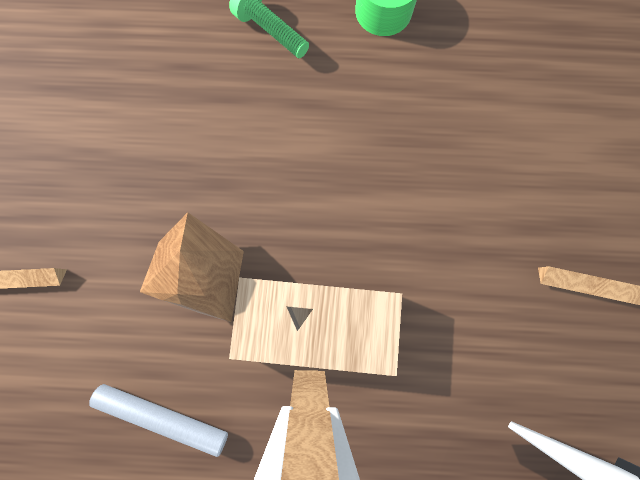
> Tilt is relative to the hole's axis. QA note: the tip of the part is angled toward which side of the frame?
Left

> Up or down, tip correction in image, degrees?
Down 6°

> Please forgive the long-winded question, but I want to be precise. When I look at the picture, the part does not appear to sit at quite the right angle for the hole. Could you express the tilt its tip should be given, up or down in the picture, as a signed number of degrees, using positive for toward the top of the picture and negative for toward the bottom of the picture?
-6°

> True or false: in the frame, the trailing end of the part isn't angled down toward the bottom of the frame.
False

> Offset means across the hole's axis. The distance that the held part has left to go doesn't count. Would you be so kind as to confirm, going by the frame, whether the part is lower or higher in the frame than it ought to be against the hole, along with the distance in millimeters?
Lower, 21.5 mm

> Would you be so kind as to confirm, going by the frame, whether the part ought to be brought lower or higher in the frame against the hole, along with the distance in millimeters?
Higher, 21.5 mm

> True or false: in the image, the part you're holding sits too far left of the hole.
False

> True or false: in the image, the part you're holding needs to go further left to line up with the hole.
True
